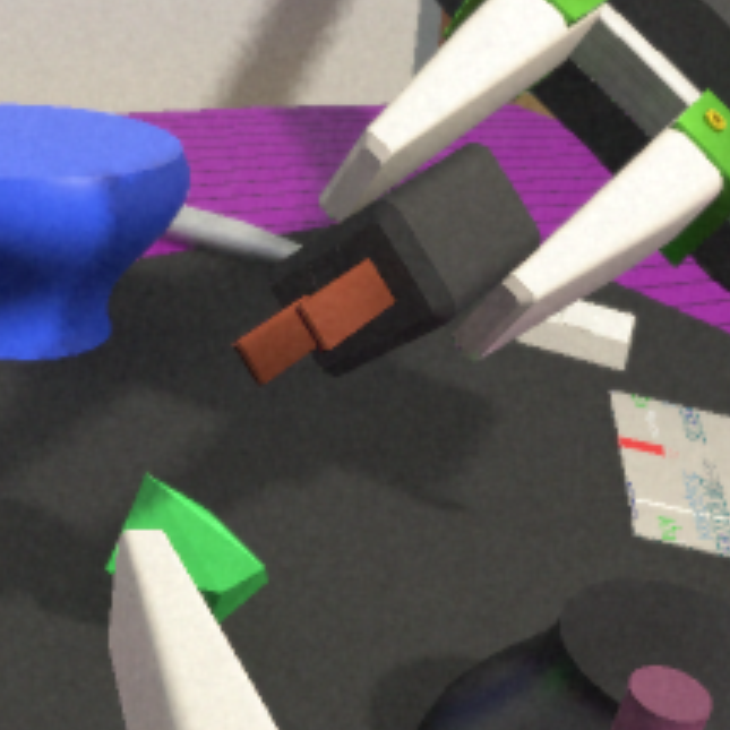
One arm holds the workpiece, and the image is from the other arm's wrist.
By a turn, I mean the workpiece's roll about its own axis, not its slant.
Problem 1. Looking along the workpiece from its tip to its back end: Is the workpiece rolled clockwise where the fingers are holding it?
yes

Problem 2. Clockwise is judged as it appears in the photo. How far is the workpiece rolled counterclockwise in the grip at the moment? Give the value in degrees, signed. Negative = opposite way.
-16

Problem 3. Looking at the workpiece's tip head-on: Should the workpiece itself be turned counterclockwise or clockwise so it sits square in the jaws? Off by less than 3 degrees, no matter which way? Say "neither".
counterclockwise

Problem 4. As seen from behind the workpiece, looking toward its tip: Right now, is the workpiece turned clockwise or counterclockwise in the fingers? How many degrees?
counterclockwise, 16 degrees
